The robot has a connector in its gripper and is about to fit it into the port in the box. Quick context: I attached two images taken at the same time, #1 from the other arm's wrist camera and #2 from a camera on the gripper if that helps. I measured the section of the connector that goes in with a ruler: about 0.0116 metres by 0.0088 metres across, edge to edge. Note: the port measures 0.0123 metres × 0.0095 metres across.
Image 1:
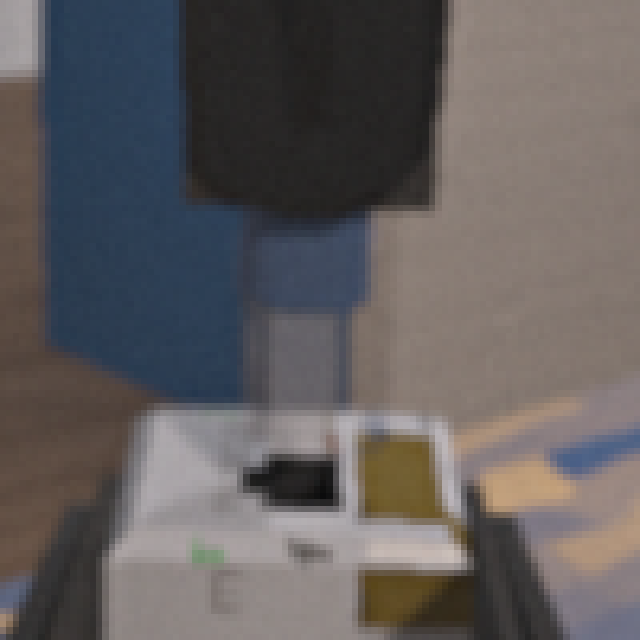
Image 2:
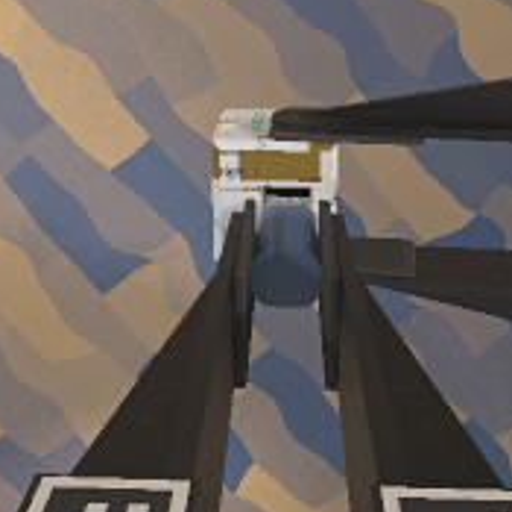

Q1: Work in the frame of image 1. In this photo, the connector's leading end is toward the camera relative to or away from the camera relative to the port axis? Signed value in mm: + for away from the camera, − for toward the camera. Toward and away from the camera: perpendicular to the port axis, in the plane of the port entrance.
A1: -0.3
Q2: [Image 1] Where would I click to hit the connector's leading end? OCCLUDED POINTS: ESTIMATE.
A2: (302, 433)
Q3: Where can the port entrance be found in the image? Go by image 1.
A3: (301, 481)
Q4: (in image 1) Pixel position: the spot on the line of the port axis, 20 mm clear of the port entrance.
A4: (306, 292)
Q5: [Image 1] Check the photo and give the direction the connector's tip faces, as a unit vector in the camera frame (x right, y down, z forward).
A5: [-0.02, 0.96, 0.29]
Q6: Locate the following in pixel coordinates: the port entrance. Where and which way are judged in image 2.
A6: (287, 201)
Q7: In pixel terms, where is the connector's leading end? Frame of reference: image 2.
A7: (288, 208)
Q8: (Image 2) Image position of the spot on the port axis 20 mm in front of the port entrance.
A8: (286, 228)
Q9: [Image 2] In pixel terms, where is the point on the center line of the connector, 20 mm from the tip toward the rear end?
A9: (287, 236)
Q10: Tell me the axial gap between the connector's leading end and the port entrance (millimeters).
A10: 5.3
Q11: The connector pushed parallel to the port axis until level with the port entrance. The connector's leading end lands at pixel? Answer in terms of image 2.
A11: (288, 201)
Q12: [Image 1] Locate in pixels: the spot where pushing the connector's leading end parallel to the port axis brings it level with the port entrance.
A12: (300, 482)
